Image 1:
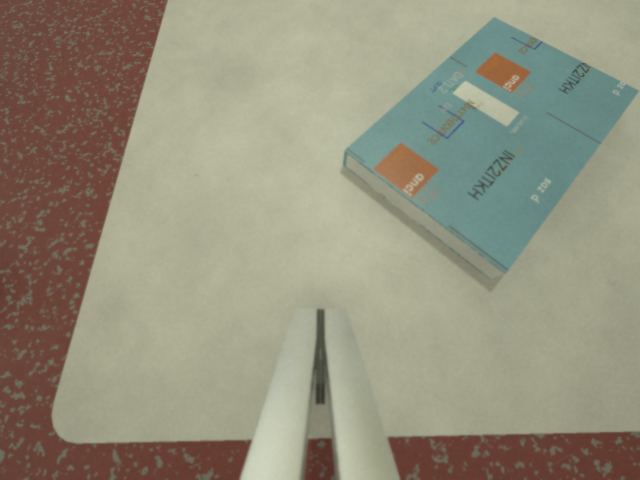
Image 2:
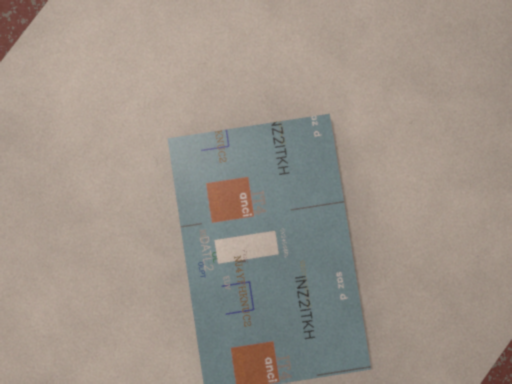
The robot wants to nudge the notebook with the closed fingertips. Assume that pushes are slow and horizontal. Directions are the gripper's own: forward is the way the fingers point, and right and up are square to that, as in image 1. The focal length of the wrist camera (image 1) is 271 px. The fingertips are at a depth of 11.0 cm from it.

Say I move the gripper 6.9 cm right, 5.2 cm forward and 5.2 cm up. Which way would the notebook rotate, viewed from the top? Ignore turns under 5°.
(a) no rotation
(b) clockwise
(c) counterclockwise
a

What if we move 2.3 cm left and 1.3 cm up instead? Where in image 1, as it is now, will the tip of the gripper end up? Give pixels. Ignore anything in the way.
(260, 290)
